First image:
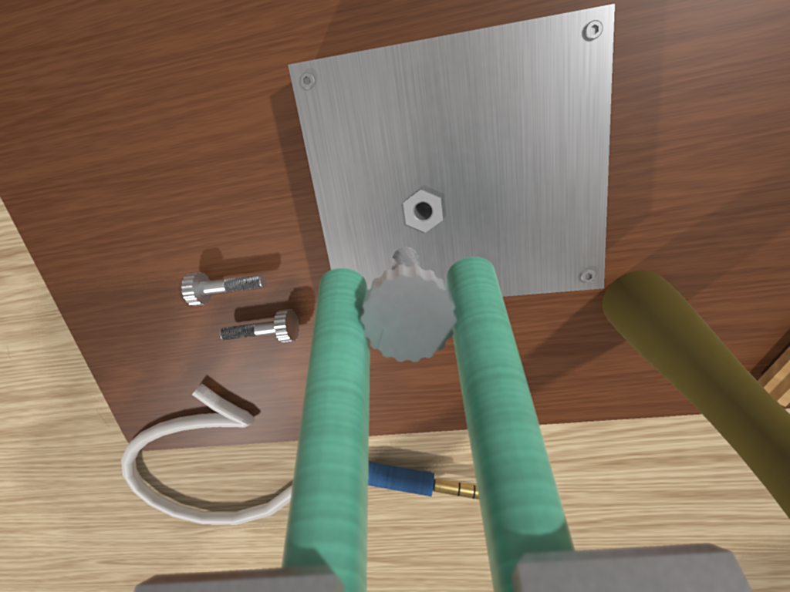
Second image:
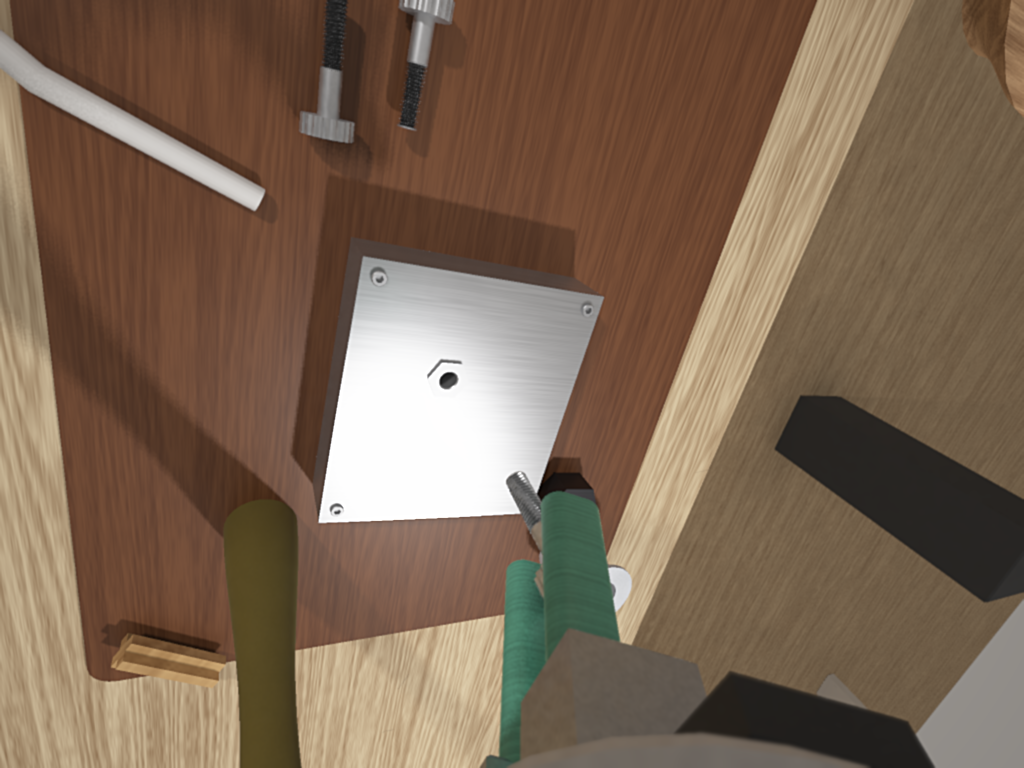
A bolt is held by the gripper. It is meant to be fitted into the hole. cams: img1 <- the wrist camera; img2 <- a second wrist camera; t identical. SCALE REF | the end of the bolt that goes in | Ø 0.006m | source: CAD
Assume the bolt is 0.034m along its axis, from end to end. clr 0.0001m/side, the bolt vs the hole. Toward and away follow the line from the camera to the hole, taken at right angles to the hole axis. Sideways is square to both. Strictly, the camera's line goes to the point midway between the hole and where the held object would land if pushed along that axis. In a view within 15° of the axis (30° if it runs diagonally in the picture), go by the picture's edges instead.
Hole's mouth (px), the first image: [423, 211]
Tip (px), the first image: [405, 259]
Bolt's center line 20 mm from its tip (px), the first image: [407, 289]
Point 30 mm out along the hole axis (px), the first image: [415, 234]
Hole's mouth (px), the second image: [448, 380]
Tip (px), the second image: [515, 479]
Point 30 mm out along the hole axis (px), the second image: [478, 426]
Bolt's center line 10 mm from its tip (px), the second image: [530, 507]
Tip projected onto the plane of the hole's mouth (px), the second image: [451, 381]
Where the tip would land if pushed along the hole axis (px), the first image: [422, 208]

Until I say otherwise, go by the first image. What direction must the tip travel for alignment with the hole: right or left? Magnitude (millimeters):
0 mm

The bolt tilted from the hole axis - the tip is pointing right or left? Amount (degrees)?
7° left

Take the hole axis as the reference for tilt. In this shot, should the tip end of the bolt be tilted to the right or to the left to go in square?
It should be tilted to the right.

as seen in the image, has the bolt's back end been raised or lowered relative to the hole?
it's been raised.

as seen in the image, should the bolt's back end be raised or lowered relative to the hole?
it should be lowered.

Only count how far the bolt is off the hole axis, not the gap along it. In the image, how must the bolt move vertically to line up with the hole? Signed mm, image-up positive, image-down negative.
-1 mm

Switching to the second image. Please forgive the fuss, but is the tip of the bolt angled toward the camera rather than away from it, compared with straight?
Yes

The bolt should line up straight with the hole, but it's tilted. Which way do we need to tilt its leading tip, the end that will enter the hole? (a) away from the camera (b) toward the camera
a
